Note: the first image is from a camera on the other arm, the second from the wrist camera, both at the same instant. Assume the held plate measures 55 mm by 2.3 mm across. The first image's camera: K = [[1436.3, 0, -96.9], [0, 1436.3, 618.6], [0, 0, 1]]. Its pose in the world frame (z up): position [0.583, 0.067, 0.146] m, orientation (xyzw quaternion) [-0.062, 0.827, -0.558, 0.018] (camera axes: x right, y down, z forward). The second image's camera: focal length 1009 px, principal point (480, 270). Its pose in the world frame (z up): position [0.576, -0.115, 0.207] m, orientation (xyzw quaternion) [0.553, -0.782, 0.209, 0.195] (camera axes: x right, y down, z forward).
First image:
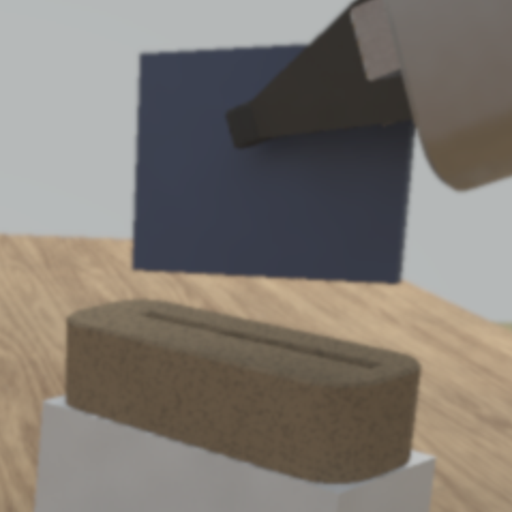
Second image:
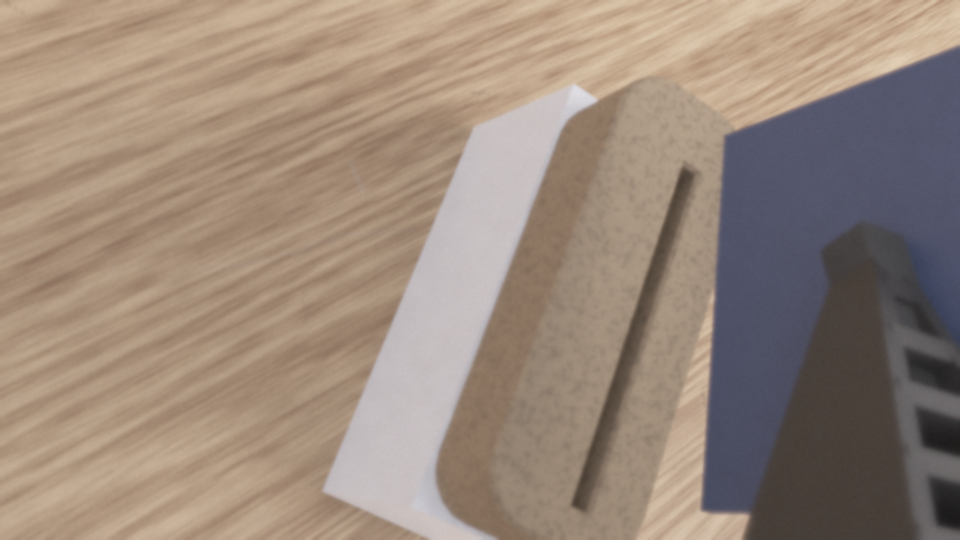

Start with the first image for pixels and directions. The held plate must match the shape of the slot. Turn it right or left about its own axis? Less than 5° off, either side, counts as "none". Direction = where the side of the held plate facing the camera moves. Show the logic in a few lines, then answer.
Across its leading end, its midline runs from (134, 270) to (398, 284)
Matched to the slot, that would run from (152, 268) to (381, 286)
So it's rolled about 12° right
=> left
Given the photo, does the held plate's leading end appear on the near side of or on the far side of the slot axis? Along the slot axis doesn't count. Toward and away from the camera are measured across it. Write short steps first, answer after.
The first image: leading end at (258, 277), slot at (251, 337)
The second image: leading end at (717, 314), slot at (639, 328)
Let g be the gap along the axis, d the offset away from the first image's camera, and s the offset to the right in the first image
s ≈ 0.5 mm
In the first image it looks 11.3 mm out along the axis: 0.97 g + 0.25 d = 11.3
In the second image it looks 11.1 mm out along the axis: 0.6 g + 0.8 d + 0.08 s = 11.1
Solving: g = 10.0 mm, d = 6.3 mm
=> far side
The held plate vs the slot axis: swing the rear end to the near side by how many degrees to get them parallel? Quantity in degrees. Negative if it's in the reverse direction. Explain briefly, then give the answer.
If it were straight, the held plate would be seen about 78° from end-on
It's seen about 85° from end-on
Its rear end leans 85 - 78 = 7° to the far side, so its leading end points to the near side
=> 7
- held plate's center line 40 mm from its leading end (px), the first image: (272, 51)
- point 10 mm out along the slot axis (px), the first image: (254, 284)
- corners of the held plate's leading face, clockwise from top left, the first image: (131, 270), (137, 270), (400, 283), (395, 284)
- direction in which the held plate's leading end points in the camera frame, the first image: [0.01, 0.95, 0.31]
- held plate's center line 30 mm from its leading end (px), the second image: (911, 276)
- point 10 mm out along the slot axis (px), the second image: (682, 321)
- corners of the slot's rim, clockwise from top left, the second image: (684, 164), (697, 173), (588, 514), (572, 506)
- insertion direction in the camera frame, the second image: [-0.46, 0.16, 0.87]
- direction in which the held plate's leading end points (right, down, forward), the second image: [-0.56, 0.18, 0.81]
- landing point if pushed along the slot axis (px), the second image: (673, 322)
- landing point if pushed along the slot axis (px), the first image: (254, 329)
